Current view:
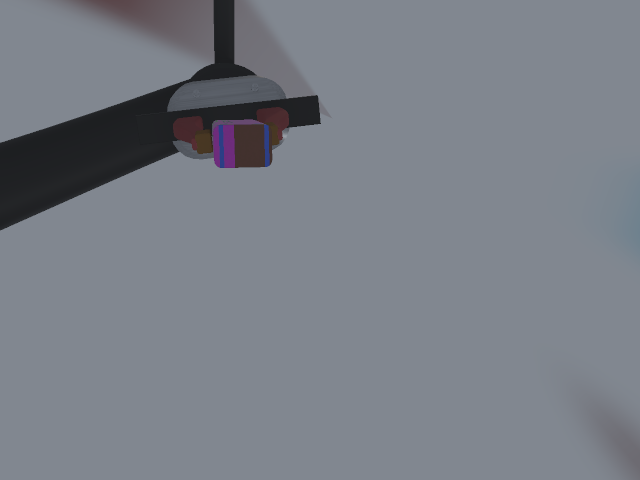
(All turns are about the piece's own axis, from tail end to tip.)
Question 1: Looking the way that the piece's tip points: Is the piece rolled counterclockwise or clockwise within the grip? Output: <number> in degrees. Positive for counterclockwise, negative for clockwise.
6

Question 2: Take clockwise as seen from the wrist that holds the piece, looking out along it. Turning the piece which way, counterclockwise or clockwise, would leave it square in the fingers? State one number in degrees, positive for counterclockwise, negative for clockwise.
-6
